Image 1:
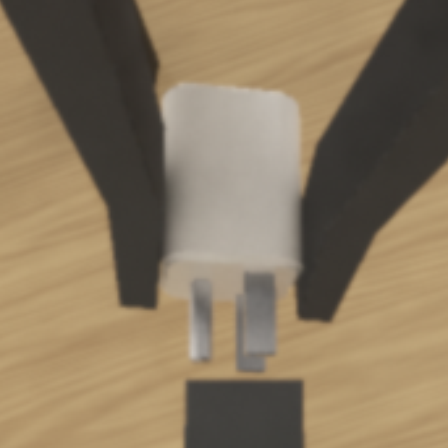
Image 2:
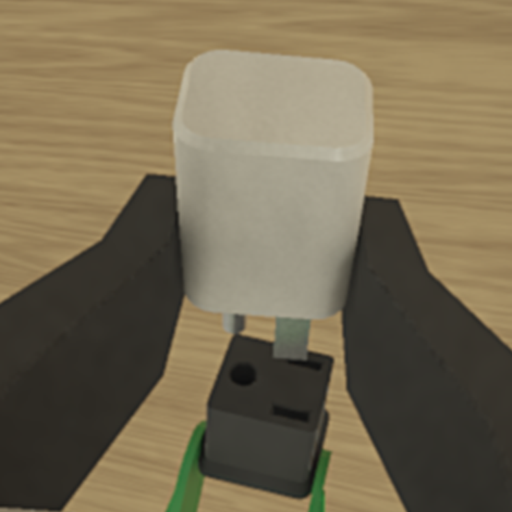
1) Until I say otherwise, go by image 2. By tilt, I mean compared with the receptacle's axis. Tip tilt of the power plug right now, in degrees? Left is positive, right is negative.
-2°
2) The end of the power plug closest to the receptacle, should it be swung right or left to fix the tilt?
It should be swung left.
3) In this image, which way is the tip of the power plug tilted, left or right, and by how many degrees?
Right, 2 degrees
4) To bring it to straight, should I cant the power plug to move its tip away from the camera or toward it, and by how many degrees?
Tip toward the camera, 3°
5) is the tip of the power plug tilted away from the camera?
yes
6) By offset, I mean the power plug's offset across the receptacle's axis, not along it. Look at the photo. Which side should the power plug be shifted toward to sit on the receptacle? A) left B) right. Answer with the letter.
B
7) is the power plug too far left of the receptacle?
yes
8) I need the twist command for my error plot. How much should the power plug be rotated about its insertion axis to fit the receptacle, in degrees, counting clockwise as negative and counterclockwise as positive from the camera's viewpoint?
-11°
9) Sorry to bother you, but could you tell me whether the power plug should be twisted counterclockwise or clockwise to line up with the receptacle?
Clockwise
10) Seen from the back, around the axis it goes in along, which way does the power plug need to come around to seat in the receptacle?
Clockwise
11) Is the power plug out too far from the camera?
Yes
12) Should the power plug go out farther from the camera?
No
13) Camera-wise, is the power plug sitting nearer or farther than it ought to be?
farther
